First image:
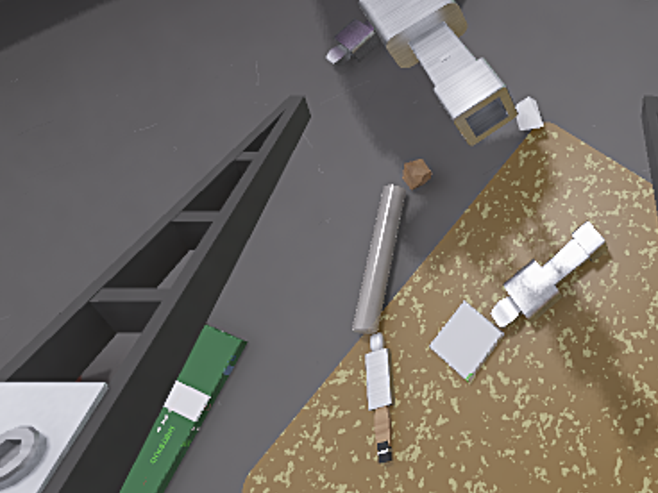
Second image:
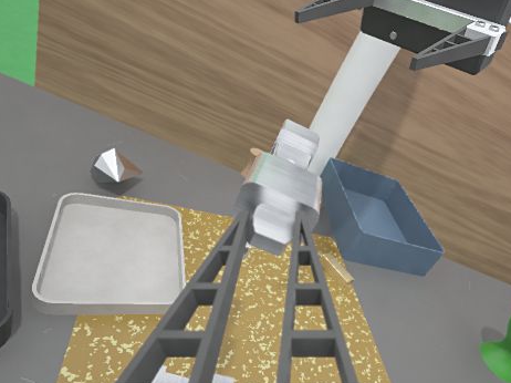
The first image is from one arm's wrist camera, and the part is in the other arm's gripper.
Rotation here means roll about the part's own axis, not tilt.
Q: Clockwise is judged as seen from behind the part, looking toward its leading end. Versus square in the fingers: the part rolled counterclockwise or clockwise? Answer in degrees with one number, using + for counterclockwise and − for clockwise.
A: -26
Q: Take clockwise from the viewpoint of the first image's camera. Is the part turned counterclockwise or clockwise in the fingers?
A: Counterclockwise
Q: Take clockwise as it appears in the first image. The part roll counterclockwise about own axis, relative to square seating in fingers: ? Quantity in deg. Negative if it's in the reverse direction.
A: +26
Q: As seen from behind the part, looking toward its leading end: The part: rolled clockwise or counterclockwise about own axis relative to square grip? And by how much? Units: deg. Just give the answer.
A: 26° clockwise
